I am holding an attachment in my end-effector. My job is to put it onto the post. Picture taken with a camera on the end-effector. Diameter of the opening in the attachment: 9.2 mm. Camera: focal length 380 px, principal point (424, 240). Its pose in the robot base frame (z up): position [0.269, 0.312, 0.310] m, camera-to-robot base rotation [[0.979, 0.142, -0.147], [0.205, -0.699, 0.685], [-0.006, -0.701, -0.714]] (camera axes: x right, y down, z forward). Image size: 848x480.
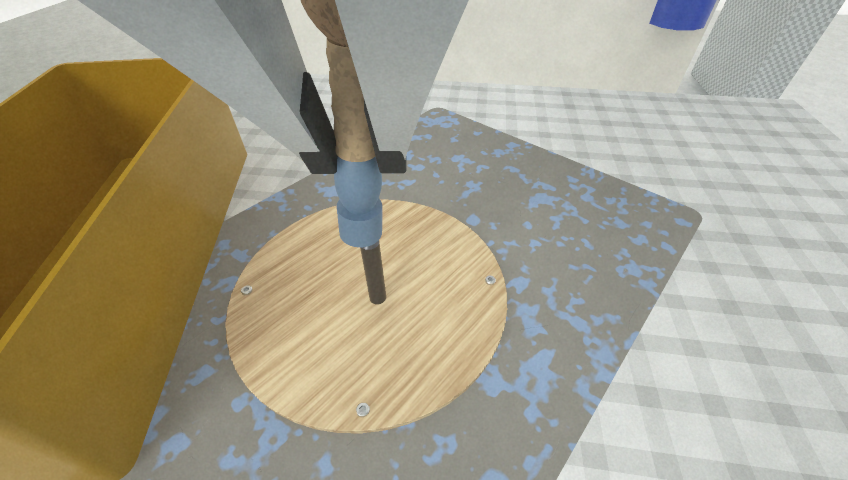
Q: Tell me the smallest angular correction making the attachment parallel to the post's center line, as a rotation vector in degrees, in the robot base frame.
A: [1, -5, 0]

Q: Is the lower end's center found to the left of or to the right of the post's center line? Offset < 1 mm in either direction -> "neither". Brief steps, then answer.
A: Lower end at (360, 232), post at (369, 239)
Gap along the axis ≈ 12.4 mm
Pushed straight on, it lands at (364, 254)
Its miss has a component of 6.5 px left
Scale that way ≈ 2.42 px/mm
Offset = 6.5 / 2.42 = 2.7 mm
=> left

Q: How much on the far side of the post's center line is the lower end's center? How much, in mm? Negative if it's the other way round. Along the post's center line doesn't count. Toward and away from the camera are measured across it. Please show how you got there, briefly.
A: Lower end at (360, 232), post at (369, 239)
Gap along the axis ≈ 12.4 mm
Pushed straight on, it lands at (364, 254)
Its miss has a component of 13.3 px to the near side
Scale that way ≈ 1.72 px/mm
Offset = 13.3 / 1.72 = 7.7 mm
=> -7.7

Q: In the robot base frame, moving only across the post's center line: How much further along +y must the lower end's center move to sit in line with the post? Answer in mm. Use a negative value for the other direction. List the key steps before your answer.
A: Move right ≈ 2.7 mm, along [0.91, 0.41, 0.00]
Move to the far side ≈ 7.7 mm, along [-0.41, 0.91, 0.00]
y: 2.7 × 0.41 + 7.7 × 0.91 = 8.1 mm
=> +8.1

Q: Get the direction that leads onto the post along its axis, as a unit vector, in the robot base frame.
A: [0.00, 0.00, -1.00]

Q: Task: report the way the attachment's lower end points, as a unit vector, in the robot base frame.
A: [-0.09, -0.02, -1.00]
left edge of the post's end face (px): (362, 241)
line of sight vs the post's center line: 45°
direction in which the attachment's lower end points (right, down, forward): [-0.08, 0.70, 0.71]
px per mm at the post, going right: 2.4
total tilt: 5°
